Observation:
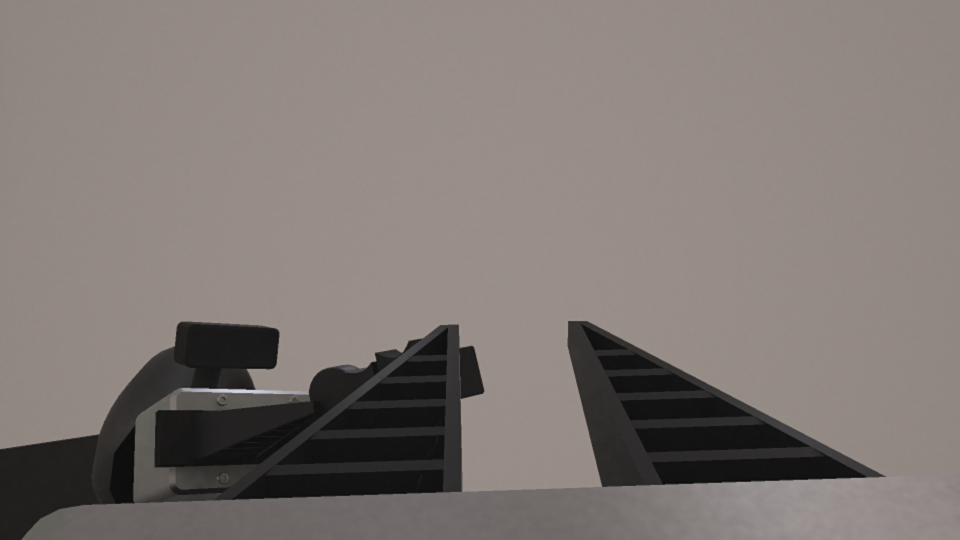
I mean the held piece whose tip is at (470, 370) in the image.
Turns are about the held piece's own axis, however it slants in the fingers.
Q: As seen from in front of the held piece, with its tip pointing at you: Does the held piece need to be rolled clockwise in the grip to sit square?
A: Yes
